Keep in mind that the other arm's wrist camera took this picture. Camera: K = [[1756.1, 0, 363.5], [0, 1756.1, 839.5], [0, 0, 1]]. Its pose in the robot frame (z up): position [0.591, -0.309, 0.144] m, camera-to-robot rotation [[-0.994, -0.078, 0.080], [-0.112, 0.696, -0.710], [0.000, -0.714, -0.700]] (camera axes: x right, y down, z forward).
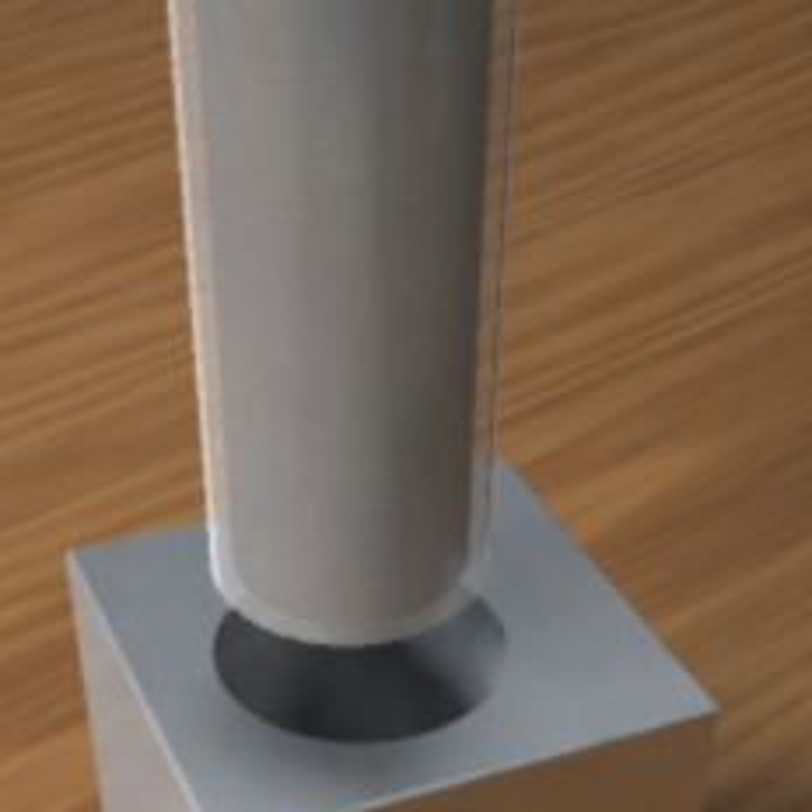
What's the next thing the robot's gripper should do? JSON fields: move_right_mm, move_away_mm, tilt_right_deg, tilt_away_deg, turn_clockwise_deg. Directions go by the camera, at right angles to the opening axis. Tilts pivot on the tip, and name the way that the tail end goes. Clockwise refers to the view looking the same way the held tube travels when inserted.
{"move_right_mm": 0.9, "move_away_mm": 0.1, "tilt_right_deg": 0, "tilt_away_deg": 0, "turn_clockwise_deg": 0}
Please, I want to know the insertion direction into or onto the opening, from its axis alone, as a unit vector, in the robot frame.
[0.00, 0.00, -1.00]
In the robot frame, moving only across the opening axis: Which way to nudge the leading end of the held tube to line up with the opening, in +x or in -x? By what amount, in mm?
-x, 0.9 mm
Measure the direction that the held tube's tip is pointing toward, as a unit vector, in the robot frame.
[0.00, 0.00, -1.00]
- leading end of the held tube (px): [350, 568]
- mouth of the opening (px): [360, 645]
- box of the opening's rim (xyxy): [212, 559, 507, 743]
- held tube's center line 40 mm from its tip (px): [345, 120]
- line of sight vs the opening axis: 52 deg
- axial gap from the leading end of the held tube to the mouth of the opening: 8.8 mm
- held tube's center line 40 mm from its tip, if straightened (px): [347, 120]
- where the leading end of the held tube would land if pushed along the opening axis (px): [350, 646]
